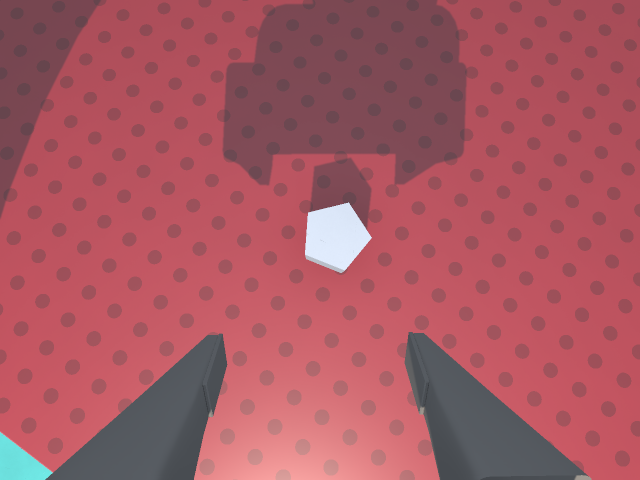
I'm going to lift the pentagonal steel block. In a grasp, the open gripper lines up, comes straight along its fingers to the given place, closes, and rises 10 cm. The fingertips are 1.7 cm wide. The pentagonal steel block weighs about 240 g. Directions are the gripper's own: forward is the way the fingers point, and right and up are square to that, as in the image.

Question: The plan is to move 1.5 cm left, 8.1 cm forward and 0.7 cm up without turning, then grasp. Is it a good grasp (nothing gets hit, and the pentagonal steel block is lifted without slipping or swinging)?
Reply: No.

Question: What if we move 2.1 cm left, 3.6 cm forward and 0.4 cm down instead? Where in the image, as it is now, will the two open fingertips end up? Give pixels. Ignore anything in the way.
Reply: (199, 305) and (348, 304)

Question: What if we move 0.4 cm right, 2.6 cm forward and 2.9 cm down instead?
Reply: (250, 356) and (397, 355)

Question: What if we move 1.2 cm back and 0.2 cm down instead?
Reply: (219, 374) and (412, 372)
